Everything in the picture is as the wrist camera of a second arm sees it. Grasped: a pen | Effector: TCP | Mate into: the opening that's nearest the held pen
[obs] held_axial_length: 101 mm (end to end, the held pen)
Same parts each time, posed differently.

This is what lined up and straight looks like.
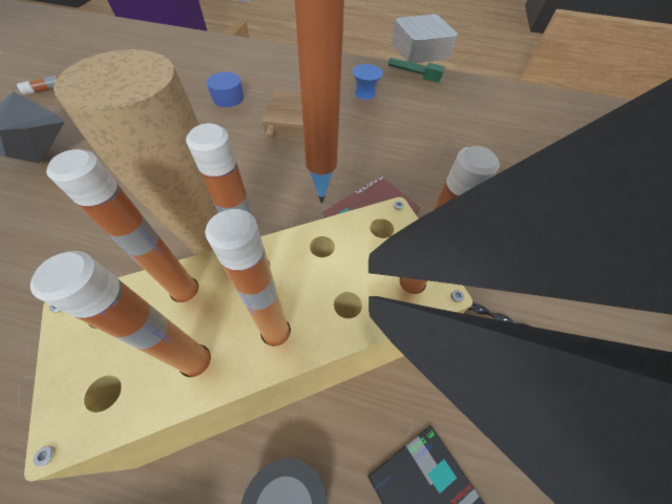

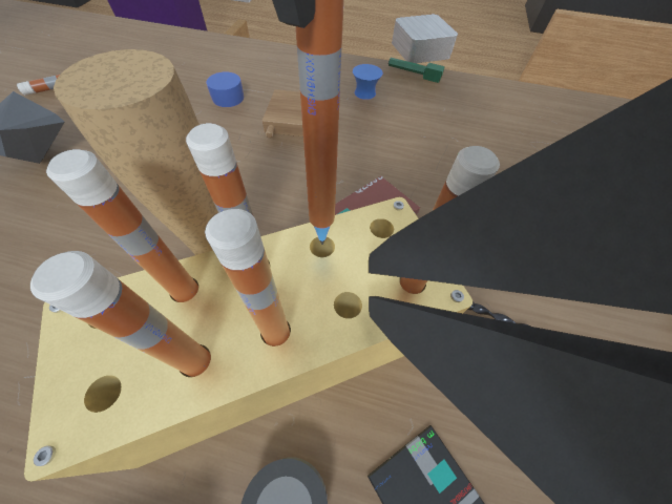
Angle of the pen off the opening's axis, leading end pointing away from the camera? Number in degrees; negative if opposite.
0

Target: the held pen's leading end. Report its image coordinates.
[322, 243]

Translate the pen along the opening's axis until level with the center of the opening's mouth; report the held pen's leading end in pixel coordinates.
[322, 246]

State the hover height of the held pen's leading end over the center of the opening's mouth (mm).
2 mm

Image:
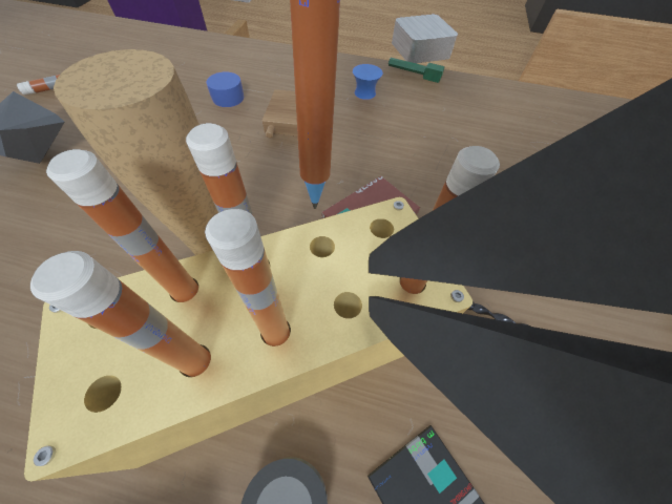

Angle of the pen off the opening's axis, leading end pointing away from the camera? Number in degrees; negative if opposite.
2

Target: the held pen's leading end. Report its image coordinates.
[314, 208]

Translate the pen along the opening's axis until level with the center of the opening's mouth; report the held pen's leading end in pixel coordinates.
[316, 244]

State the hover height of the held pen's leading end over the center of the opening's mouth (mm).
25 mm

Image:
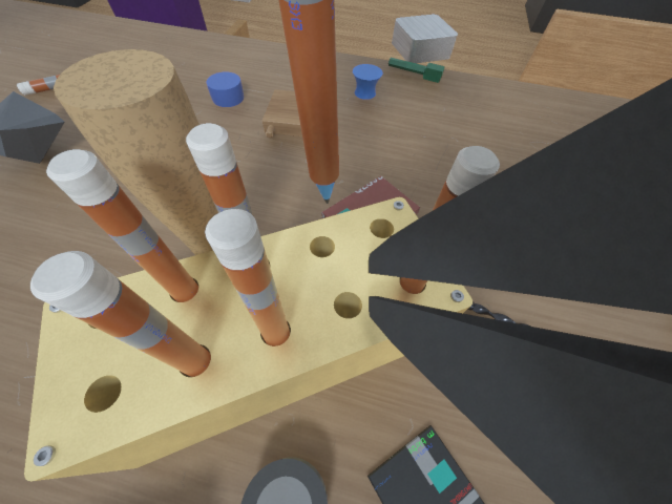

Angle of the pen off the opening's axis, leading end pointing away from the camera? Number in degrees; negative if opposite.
9

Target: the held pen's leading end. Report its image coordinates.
[327, 202]

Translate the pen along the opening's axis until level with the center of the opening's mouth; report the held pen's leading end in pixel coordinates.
[326, 240]

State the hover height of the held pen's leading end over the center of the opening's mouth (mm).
25 mm

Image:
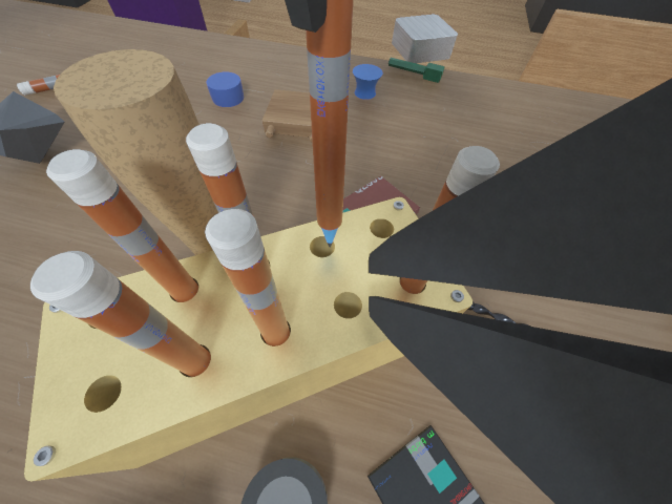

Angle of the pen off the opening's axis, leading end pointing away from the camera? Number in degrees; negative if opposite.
-1

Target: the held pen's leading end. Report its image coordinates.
[329, 246]

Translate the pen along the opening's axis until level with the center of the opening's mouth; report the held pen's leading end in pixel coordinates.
[329, 248]

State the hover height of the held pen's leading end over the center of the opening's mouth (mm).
1 mm

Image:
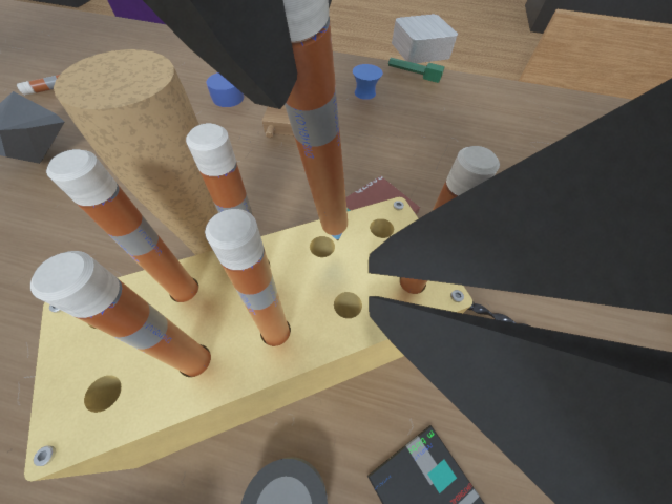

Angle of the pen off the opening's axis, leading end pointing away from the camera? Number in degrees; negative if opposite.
14

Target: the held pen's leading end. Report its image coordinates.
[337, 239]

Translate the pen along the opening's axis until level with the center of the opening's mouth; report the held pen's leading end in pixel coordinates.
[337, 248]

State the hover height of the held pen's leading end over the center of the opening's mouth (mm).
7 mm

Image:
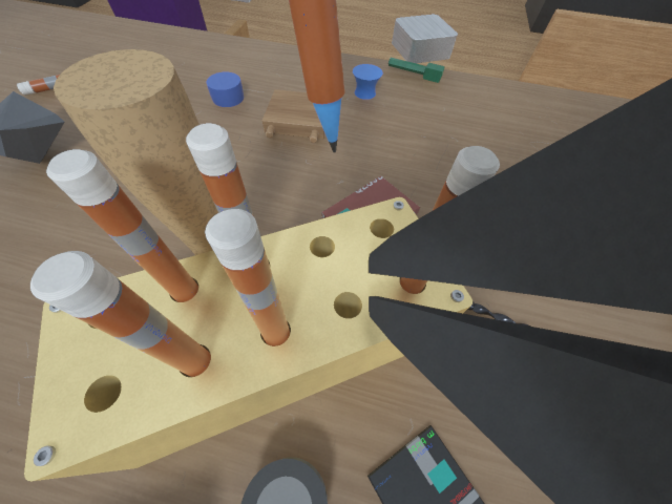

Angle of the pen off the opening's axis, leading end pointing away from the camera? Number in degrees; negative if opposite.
-3

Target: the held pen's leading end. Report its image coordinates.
[334, 151]

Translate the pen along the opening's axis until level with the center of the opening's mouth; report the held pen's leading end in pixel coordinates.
[331, 242]

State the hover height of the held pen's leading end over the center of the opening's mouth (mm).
50 mm

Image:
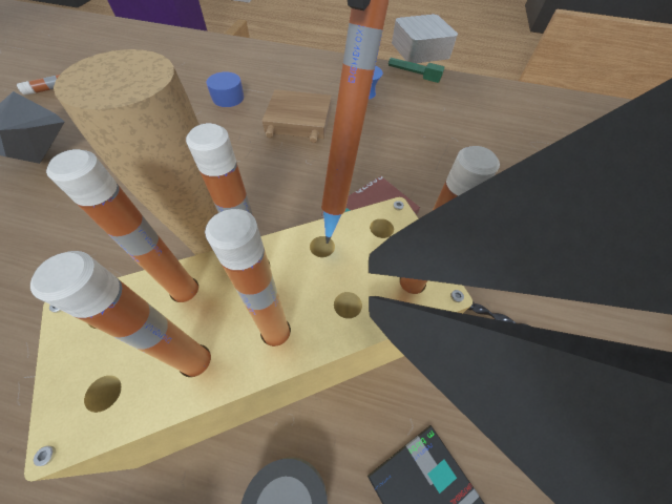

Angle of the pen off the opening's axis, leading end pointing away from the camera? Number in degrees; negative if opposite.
-18

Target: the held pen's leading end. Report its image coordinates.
[327, 243]

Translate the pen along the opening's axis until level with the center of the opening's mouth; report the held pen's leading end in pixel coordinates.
[327, 243]

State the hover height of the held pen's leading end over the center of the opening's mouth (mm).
0 mm
